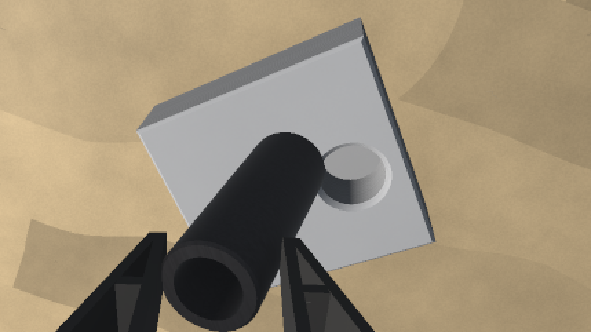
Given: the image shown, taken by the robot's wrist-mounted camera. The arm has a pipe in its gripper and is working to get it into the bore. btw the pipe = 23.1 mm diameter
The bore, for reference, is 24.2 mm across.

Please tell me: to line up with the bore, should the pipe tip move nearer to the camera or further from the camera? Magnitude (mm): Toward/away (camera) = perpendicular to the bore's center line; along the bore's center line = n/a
22.0 mm further

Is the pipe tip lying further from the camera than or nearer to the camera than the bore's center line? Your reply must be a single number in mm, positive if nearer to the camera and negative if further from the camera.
+22.0

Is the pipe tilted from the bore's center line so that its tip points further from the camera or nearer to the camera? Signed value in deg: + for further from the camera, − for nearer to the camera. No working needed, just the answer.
+2

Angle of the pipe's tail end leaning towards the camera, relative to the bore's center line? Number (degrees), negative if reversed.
+2

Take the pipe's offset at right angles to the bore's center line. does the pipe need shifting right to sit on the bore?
yes

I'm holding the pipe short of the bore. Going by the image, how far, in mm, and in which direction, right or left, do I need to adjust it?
21.4 mm, right

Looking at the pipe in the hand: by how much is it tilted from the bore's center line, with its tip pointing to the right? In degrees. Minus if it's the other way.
+11

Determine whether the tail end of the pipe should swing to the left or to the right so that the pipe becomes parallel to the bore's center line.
right
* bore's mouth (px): (352,178)
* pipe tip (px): (287,168)
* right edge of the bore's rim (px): (386,178)
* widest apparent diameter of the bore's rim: 67 px
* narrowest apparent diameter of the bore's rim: 58 px
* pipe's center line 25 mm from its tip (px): (263,203)
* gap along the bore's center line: 39.5 mm
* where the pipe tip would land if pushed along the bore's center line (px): (294,121)
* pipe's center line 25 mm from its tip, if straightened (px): (280,208)
